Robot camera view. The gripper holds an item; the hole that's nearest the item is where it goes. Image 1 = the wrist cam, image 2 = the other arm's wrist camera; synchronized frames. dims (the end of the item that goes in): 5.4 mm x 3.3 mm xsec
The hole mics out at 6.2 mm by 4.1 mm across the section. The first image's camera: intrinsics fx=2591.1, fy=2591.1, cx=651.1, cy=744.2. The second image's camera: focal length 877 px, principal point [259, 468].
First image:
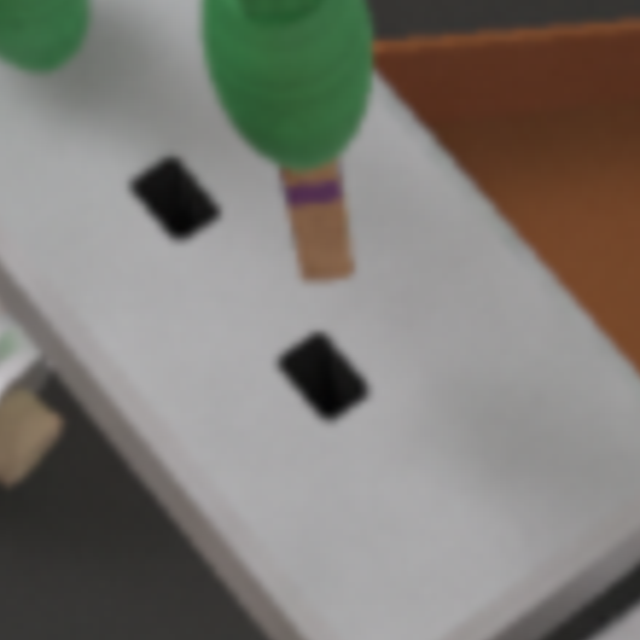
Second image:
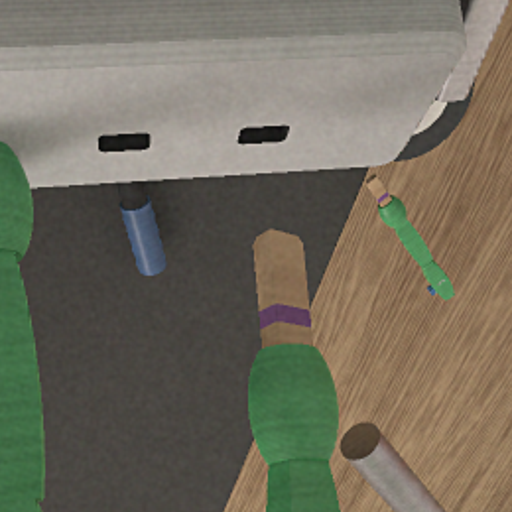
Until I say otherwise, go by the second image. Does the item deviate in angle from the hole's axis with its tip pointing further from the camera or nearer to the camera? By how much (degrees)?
3 degrees further

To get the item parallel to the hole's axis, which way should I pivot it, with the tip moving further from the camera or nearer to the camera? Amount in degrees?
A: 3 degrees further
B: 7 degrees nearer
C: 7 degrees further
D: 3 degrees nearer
D

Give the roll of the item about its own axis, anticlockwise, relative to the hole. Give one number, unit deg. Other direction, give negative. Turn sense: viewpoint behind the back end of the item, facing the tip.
-31

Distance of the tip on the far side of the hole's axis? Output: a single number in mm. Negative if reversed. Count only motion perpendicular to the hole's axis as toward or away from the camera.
-2.4

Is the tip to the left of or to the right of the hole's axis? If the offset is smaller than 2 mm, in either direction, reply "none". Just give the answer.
none
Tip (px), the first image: [325, 250]
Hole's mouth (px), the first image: [323, 376]
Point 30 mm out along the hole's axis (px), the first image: [271, 141]
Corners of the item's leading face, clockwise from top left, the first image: [299, 221], [344, 216], [351, 278], [306, 283]
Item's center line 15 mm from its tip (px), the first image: [299, 105]
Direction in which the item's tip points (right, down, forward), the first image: [-0.02, 0.37, 0.93]
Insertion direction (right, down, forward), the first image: [-0.02, 0.30, 0.95]
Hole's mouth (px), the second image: [263, 134]
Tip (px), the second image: [277, 237]
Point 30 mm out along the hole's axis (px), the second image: [298, 373]
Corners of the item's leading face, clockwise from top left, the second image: [255, 237], [270, 228], [299, 236], [284, 245]
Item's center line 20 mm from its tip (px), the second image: [293, 402]
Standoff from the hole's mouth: 14.0 mm
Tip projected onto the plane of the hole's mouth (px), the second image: [261, 125]
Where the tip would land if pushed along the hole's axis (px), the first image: [345, 350]

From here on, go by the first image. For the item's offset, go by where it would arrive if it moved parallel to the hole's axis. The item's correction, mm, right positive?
-1.8 mm

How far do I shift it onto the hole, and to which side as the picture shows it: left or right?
1.8 mm to the left
